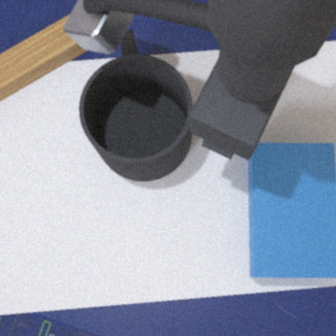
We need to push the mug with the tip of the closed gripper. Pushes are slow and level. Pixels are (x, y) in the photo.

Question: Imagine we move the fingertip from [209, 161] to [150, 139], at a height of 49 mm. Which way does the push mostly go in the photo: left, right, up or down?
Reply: left

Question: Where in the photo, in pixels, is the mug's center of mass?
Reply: [140, 118]

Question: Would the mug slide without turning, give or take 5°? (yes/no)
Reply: no
